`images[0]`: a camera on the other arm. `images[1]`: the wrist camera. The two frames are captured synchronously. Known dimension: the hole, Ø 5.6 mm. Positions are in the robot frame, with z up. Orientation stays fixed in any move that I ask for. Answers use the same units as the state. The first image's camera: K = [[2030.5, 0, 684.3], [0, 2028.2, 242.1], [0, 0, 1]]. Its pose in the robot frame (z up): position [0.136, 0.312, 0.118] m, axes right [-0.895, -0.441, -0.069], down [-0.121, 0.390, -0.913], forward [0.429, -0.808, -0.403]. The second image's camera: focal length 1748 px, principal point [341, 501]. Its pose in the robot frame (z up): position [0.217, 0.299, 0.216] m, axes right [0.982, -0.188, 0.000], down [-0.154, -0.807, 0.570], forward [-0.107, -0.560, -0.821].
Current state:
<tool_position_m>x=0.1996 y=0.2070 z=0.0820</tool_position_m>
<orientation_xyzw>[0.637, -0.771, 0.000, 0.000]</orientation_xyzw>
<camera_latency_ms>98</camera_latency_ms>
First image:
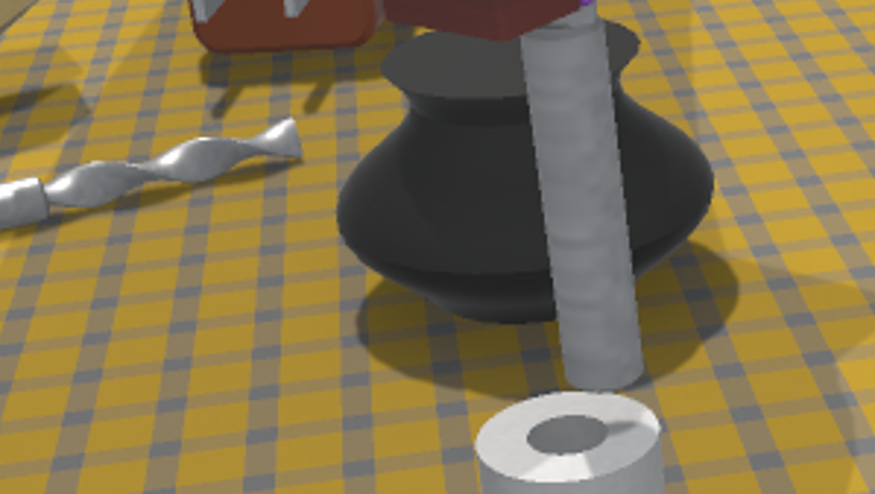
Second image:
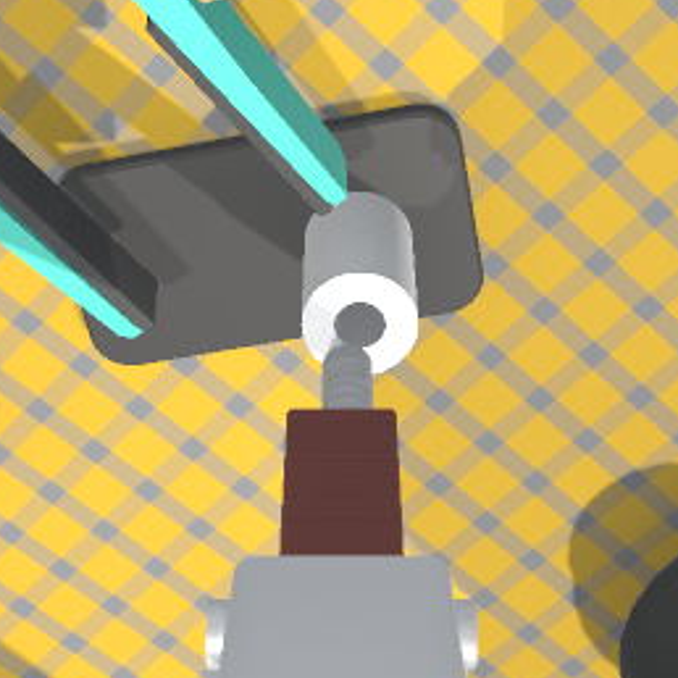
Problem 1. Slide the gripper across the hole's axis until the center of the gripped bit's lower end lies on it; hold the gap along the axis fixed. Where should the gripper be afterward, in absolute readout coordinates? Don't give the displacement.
x=0.2015 y=0.2096 z=0.0820
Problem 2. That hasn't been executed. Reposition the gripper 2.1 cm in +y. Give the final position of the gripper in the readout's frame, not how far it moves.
x=0.1996 y=0.2280 z=0.0820
